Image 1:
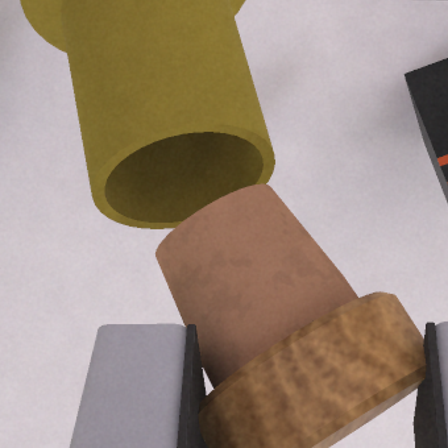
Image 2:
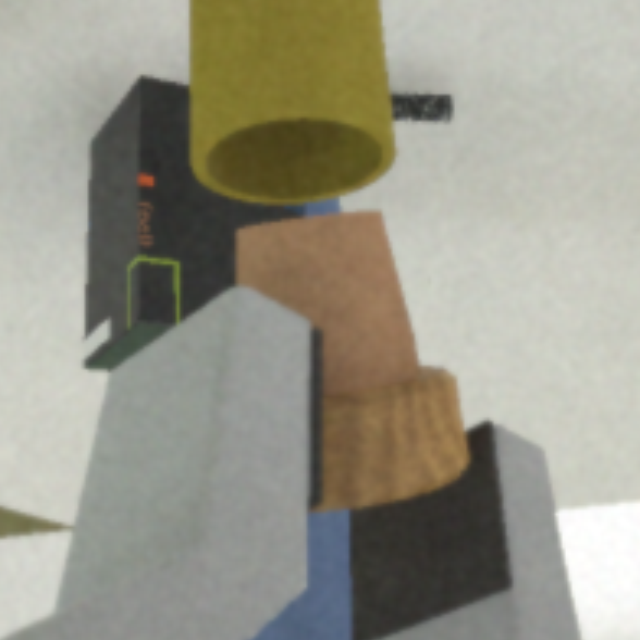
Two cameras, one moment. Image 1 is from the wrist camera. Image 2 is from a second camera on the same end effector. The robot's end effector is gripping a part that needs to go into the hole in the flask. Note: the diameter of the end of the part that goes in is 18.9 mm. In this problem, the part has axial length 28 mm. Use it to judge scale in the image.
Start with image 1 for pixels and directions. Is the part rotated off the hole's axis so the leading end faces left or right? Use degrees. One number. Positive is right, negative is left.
-17
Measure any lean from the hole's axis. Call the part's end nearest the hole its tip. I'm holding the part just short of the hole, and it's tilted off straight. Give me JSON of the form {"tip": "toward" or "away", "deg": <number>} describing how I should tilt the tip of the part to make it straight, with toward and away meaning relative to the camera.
{"tip": "away", "deg": 13}
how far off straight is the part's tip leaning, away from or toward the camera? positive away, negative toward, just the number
-13°
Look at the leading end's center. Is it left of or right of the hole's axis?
right
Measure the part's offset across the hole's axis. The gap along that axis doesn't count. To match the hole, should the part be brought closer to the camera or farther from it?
Closer
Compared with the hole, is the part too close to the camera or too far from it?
Too far
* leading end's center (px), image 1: (214, 222)
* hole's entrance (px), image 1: (185, 179)
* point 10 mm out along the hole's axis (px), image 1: (202, 252)
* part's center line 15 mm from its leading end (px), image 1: (280, 332)
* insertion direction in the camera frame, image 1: [-0.25, -0.80, 0.54]
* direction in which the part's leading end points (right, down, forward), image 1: [-0.52, -0.80, 0.29]
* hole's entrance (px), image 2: (294, 161)
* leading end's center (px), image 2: (308, 220)
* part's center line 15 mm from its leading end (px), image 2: (328, 360)
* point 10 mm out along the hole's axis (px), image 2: (299, 246)
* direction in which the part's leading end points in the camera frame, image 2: [-0.14, -0.99, 0.10]
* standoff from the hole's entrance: 6.3 mm
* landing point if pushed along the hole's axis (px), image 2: (305, 168)
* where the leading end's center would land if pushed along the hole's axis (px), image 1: (203, 178)
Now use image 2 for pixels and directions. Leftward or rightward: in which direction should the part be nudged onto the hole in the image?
Leftward
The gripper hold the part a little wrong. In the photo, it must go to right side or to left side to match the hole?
Left side
